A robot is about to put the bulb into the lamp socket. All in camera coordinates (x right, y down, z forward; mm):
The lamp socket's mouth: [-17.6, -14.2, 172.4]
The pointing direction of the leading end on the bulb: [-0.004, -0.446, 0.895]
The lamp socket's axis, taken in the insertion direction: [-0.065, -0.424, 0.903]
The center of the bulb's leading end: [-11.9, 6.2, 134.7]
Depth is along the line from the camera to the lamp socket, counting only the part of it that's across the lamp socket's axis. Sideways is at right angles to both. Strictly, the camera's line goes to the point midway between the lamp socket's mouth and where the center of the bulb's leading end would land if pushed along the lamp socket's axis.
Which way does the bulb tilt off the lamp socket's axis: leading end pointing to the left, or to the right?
Right
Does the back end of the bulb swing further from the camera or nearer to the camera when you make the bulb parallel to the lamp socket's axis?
Nearer
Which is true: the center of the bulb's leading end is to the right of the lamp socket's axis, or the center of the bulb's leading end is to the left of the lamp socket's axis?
Right
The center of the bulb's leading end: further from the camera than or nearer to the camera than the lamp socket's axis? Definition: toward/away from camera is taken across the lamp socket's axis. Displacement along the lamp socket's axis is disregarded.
Further
